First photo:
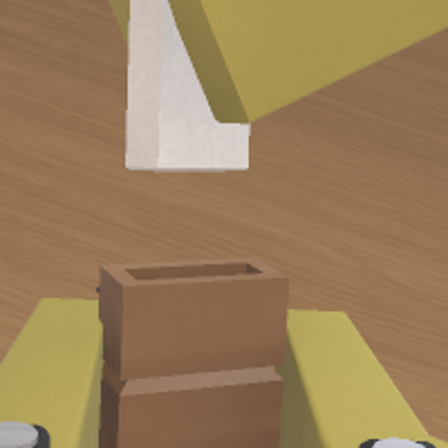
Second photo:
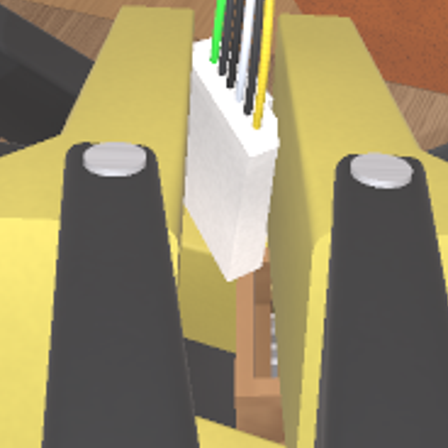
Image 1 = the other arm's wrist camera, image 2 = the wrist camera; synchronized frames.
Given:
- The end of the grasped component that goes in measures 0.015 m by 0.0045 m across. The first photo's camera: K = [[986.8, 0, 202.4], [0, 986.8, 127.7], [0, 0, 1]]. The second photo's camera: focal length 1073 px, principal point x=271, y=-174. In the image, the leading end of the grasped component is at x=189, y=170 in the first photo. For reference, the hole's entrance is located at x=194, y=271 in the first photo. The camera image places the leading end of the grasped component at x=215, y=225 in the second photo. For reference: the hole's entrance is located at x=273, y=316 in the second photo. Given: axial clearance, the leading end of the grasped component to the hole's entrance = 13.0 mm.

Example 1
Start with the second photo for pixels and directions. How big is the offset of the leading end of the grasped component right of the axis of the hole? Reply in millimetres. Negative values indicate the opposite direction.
-6.8
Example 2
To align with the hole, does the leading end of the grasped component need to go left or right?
right
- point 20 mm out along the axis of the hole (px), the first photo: x=202, y=100
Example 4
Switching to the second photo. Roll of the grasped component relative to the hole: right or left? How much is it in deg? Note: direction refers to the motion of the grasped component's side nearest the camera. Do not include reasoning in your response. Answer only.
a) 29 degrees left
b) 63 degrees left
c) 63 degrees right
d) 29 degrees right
d
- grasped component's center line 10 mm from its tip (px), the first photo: x=191, y=77
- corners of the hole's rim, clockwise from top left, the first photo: x=123, y=269, x=246, y=262, x=264, y=273, x=136, y=280
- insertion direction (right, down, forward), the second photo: [0.01, 0.84, 0.55]
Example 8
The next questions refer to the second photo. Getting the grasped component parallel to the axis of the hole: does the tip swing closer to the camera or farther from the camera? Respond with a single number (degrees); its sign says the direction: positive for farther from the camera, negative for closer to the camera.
-2
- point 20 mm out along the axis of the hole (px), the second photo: x=272, y=214
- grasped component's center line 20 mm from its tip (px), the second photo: x=231, y=115
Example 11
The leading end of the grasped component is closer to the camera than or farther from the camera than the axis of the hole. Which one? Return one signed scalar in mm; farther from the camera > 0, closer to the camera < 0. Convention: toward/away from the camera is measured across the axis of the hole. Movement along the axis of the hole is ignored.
4.1
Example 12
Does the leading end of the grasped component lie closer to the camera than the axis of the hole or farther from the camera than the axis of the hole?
farther
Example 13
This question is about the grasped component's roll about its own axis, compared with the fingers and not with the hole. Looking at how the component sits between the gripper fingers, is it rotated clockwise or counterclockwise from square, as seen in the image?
Counterclockwise
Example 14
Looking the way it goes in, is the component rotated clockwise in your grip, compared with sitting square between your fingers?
No
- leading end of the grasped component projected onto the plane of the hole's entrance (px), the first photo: x=184, y=289
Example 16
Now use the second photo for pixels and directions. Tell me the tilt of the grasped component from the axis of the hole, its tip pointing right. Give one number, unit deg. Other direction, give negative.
-7
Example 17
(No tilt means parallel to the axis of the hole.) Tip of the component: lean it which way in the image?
Right
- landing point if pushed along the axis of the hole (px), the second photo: x=219, y=289
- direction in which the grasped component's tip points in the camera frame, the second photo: [-0.12, 0.82, 0.57]
